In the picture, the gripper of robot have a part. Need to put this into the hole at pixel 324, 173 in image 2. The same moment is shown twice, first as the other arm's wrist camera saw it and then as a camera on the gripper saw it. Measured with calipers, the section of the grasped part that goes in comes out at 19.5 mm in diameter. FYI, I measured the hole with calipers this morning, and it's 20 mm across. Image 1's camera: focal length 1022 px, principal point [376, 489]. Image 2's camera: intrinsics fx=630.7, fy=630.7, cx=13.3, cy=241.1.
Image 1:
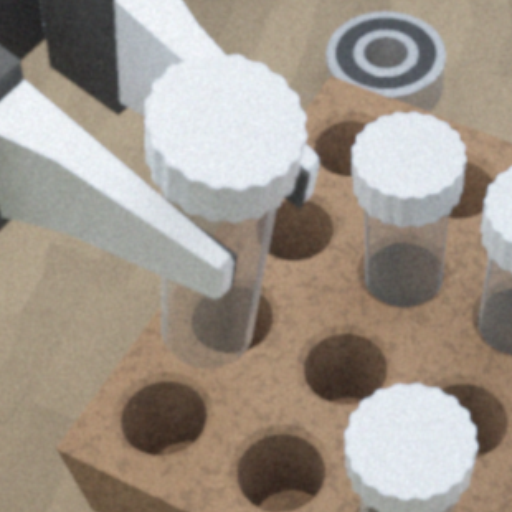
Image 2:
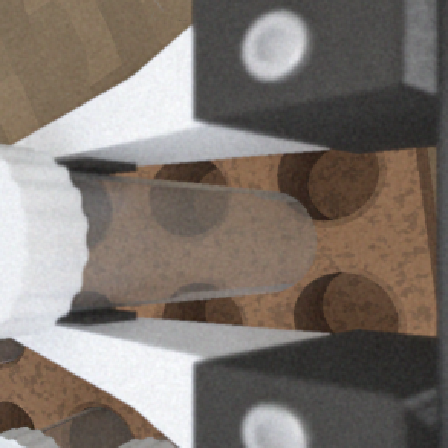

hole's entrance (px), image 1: [162, 414]
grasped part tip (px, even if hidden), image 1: [206, 329]
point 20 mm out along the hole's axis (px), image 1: [145, 366]
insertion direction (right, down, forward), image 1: [0.00, 0.44, 0.90]
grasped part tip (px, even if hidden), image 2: [268, 241]
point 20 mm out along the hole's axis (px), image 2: [301, 165]
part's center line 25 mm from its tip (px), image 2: [190, 241]
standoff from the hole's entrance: 20.9 mm
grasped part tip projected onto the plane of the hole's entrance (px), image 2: [295, 240]
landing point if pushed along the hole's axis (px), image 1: [219, 381]

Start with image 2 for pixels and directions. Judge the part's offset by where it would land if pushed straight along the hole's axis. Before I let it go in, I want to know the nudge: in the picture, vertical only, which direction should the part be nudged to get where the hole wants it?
Up

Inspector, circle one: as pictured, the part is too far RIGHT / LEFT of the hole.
Left

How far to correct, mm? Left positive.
-5.6 mm

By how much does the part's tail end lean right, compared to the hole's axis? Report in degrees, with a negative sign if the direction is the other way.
-14

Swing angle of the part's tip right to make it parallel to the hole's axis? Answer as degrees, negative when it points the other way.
-14

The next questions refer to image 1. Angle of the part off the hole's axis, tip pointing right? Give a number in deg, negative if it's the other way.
-8

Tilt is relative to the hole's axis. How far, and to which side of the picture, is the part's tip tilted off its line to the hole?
8° to the left
